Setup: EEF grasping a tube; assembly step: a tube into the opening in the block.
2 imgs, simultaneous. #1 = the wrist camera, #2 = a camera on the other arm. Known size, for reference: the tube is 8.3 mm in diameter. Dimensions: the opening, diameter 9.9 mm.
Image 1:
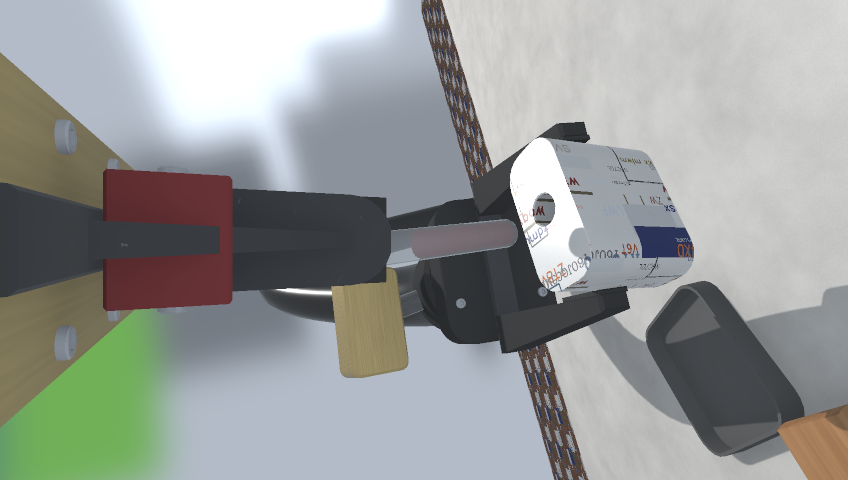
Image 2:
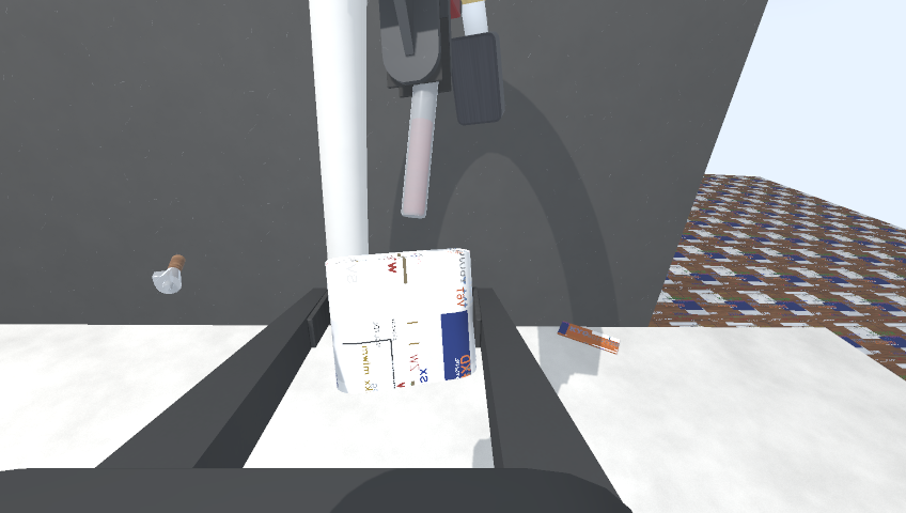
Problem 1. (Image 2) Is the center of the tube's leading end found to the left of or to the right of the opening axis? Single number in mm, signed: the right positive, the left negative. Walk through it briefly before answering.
Tip at (413, 216), opening at (395, 255)
Gap along the axis ≈ 12.8 mm
Pushed straight in, it lands at (416, 254)
Its miss has a component of 20.4 px to the right
Scale that way ≈ 2.98 px/mm
Offset = 20.4 / 2.98 = 6.8 mm
=> 6.8
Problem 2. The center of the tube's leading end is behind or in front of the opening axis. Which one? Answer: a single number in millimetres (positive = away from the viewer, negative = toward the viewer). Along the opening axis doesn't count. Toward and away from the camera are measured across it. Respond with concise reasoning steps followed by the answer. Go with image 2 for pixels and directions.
Image 2: tip at (413, 216), opening at (395, 255)
Image 1: tip at (508, 232), opening at (543, 209)
Let g be the gap along the axis, d the offset away from image 2's camera, and s the offset to the right in image 2
s ≈ 6.9 mm
In image 2 it looks 12.5 mm out along the axis: 1.0 g + 0.09 d = 12.5
In image 1 it looks 9.4 mm out along the axis: 0.78 g - 0.56 d - 0.29 s = 9.4
Solving: g = 12.7 mm, d = -2.6 mm
=> -2.6
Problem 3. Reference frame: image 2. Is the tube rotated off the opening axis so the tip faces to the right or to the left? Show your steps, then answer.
Tip at (413, 216)
30 mm back along its center line: (421, 127)
If it were straight, that would be at (406, 123)
The difference has a component of 14.9 px to the right
At about 3.03 px/mm, that's 14.9 / 3.03 = 4.9 mm
Its rear end leans asin(4.9 / 30) = 9° that way, so its tip points to the left
=> Left
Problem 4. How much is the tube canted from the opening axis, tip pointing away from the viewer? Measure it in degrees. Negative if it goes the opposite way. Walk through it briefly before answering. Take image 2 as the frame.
Tip at (413, 216)
30 mm back along its center line: (421, 127)
If it were straight, that would be at (406, 123)
The difference has a component of 2.6 px away from the viewer
At about 0.72 px/mm, that's 2.6 / 0.72 = 3.6 mm
Its rear end leans asin(3.6 / 30) = 7° that way, so its tip points toward the viewer
=> -7
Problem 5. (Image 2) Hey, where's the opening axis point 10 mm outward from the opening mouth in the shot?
(393, 225)
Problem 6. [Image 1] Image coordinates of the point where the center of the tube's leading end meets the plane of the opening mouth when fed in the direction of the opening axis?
(543, 233)
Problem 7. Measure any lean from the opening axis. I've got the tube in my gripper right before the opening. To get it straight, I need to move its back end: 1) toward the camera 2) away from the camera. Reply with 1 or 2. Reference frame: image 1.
2
